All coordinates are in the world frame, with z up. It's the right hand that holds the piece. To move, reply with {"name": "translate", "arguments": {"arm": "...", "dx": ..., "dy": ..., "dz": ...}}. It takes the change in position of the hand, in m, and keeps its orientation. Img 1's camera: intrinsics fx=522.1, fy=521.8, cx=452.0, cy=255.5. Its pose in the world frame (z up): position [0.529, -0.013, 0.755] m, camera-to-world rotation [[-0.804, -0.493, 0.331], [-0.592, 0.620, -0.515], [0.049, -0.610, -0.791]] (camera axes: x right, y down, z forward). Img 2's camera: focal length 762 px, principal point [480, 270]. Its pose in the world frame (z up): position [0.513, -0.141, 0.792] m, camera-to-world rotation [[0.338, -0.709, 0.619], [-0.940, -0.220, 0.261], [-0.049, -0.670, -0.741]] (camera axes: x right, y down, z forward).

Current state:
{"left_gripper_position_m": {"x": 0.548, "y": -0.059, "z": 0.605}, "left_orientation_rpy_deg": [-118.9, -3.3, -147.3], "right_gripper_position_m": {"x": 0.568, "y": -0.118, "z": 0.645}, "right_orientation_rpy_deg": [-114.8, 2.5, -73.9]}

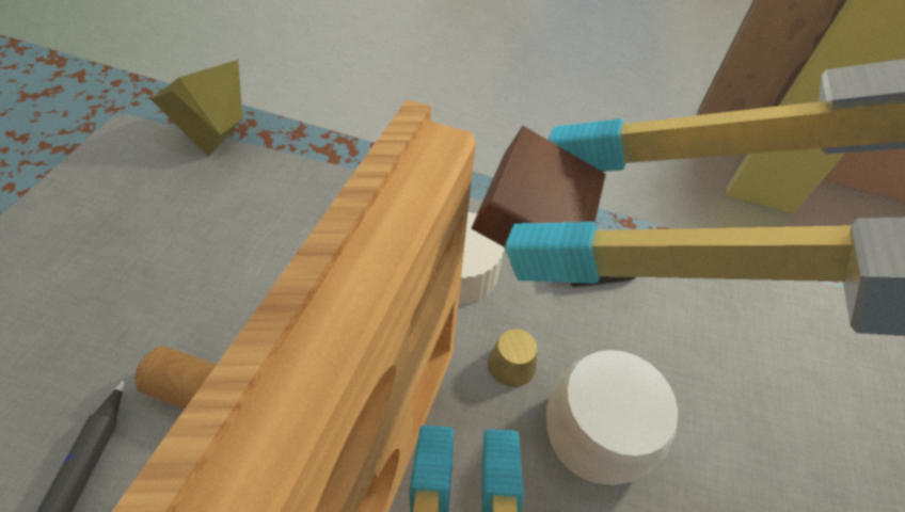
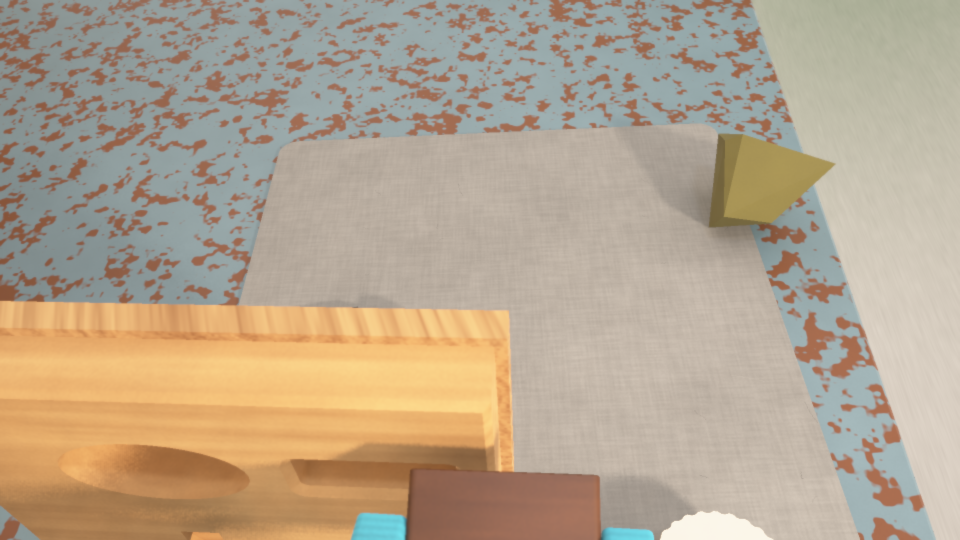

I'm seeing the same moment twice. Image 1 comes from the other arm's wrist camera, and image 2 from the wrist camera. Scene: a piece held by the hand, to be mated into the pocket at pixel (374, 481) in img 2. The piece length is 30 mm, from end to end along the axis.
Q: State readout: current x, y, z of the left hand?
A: {"x": 0.548, "y": -0.059, "z": 0.605}
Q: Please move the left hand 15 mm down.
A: {"name": "translate", "arguments": {"arm": "left", "dx": 0.000, "dy": 0.000, "dz": -0.015}}
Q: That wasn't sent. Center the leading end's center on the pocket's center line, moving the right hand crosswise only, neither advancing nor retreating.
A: {"name": "translate", "arguments": {"arm": "right", "dx": -0.008, "dy": 0.029, "dz": -0.018}}
